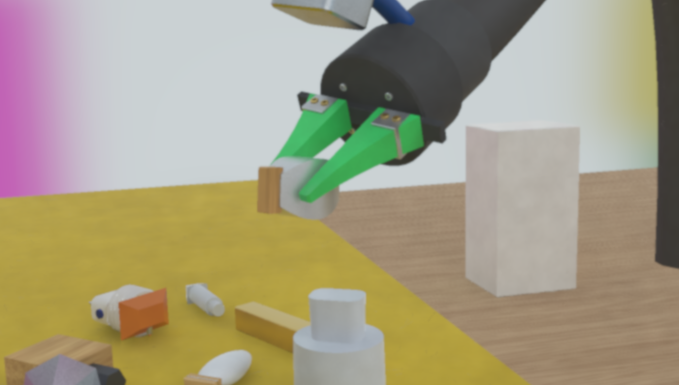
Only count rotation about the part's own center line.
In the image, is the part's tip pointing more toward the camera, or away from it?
toward
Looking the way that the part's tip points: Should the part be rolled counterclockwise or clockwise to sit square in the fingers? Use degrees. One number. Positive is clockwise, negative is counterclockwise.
-9
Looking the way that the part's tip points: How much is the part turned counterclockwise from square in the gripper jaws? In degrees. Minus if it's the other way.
-9
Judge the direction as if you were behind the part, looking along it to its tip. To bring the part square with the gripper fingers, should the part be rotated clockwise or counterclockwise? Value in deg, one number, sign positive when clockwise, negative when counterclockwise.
-9
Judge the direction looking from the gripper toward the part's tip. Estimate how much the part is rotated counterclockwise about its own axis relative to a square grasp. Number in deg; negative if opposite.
-9
